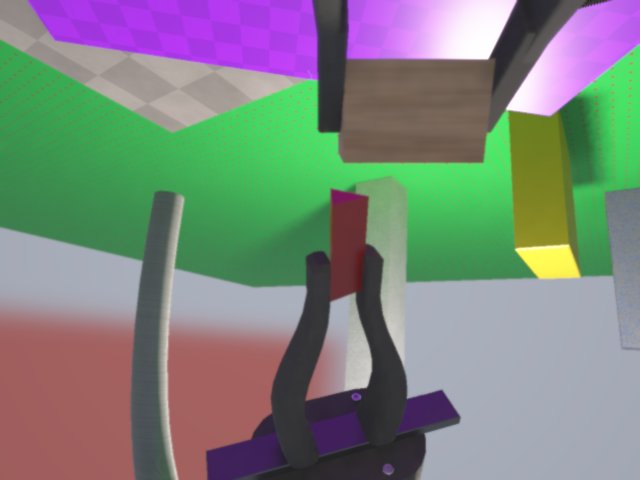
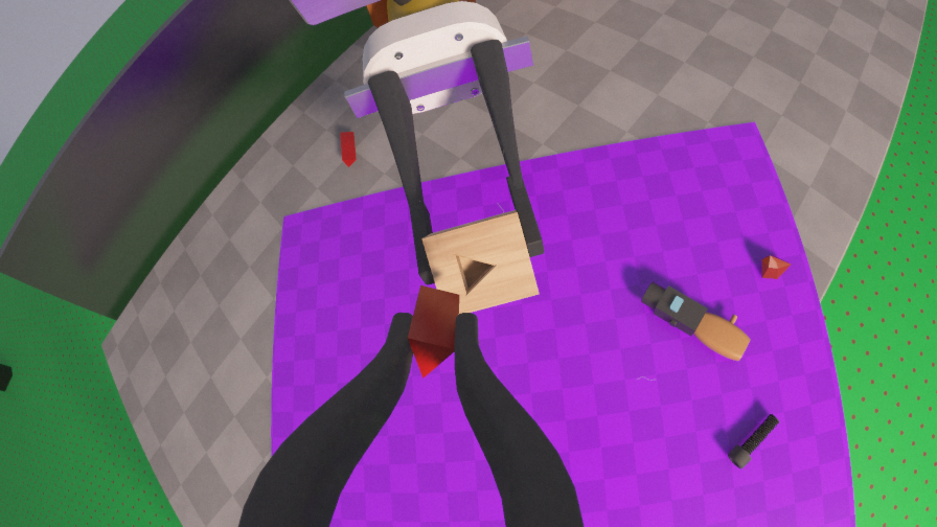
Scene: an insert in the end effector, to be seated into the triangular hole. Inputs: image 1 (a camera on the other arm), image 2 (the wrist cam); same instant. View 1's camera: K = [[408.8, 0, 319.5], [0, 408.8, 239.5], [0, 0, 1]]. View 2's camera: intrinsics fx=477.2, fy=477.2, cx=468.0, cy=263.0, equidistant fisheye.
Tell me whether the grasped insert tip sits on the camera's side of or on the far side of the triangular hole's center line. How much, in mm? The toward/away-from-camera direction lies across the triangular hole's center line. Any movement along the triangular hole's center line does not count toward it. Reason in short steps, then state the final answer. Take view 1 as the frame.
Leading end at (343, 196), triangular hole at (389, 157)
Gap along the axis ≈ 12.9 mm
Pushed straight in, it lands at (344, 156)
Its miss has a component of 0.9 px away from the camera
Scale that way ≈ 0.28 px/mm
Offset = 0.9 / 0.28 = 3.2 mm
Answer: far side, 3.2 mm
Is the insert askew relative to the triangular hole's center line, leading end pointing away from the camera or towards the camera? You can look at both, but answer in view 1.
towards
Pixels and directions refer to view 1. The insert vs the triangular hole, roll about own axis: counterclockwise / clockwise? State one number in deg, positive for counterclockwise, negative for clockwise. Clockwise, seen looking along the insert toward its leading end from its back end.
-1
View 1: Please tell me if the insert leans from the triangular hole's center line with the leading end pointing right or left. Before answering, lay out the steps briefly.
Leading end at (343, 196)
30 mm back along its center line: (341, 272)
If it were straight, that would be at (342, 281)
The difference has a component of 2.3 px left
At about 2.82 px/mm, that's 2.3 / 2.82 = 0.8 mm
Its back end leans asin(0.8 / 30) = 2° that way, so its leading end points right
Answer: right
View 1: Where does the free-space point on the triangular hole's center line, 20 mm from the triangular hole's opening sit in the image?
(386, 221)
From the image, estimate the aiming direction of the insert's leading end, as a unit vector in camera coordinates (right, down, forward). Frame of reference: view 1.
[0.00, -0.87, -0.49]
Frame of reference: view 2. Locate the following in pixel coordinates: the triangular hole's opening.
(471, 271)
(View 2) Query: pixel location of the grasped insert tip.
(437, 300)
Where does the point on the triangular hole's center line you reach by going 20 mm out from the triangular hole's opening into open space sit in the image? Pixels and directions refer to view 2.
(468, 281)
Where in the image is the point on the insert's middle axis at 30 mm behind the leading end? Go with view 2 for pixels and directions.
(431, 342)
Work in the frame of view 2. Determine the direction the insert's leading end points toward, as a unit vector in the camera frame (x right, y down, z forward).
[0.01, -0.35, 0.94]
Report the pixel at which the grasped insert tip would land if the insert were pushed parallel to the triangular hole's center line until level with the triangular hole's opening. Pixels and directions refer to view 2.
(441, 292)
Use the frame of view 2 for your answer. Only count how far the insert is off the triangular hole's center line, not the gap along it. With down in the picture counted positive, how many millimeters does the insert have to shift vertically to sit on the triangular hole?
-8.3 mm
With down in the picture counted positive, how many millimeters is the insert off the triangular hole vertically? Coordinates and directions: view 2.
8.3 mm
